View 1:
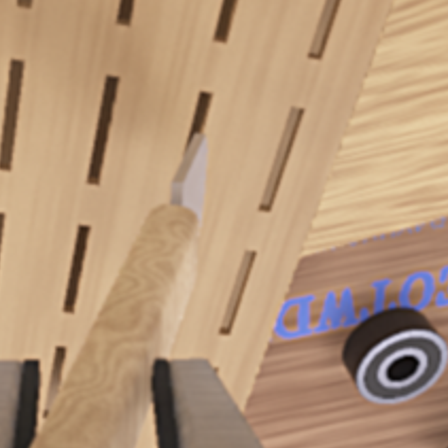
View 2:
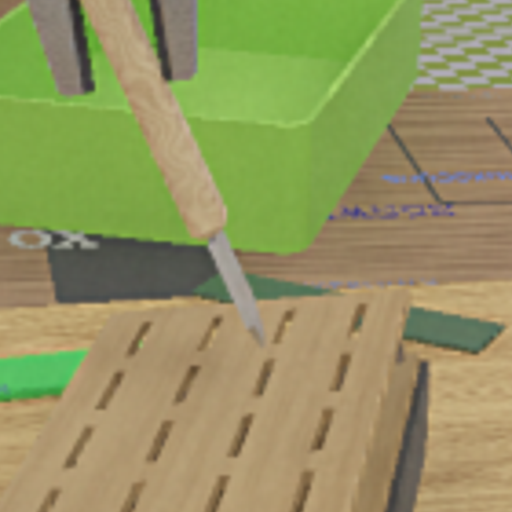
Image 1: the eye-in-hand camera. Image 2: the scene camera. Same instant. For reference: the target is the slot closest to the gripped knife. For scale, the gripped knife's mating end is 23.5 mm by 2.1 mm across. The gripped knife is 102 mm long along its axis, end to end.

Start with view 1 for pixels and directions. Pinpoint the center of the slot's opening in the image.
[192, 147]

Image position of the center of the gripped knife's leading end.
[203, 174]

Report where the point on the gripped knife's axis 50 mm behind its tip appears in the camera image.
[150, 298]

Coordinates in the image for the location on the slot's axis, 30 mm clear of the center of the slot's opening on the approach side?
[206, 215]

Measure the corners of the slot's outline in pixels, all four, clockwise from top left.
[199, 90], [213, 93], [185, 199], [172, 197]

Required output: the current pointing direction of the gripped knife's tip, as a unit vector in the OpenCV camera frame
[0.27, -0.57, 0.77]

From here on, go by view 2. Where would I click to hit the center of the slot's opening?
[263, 377]

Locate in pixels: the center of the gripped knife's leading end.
[263, 341]

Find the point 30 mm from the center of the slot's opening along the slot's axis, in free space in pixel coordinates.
[245, 263]

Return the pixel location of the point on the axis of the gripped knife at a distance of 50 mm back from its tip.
[179, 159]

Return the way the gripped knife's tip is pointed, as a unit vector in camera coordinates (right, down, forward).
[0.39, 0.88, 0.28]

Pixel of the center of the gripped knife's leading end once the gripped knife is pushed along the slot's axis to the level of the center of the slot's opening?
[269, 379]

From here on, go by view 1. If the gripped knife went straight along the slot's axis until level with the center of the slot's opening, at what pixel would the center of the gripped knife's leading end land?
[198, 153]

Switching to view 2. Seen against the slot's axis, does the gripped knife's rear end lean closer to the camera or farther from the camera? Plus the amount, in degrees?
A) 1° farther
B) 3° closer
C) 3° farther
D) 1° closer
C

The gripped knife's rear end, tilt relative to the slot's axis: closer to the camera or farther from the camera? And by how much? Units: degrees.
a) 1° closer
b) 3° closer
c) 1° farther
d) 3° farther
d

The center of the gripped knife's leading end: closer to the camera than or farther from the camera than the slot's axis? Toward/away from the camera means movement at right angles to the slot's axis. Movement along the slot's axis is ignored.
closer

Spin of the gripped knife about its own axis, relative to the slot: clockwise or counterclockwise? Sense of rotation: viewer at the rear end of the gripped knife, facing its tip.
counterclockwise

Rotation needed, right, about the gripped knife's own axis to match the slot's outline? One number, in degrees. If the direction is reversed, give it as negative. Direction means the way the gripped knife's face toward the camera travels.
-10

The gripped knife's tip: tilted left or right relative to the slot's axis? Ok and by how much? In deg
right, 15°

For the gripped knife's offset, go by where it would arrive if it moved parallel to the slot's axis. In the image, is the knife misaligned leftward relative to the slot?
No

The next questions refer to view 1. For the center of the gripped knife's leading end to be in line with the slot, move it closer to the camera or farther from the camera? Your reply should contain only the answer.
closer

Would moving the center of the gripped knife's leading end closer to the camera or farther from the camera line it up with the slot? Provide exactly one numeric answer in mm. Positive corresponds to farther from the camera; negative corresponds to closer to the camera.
-2
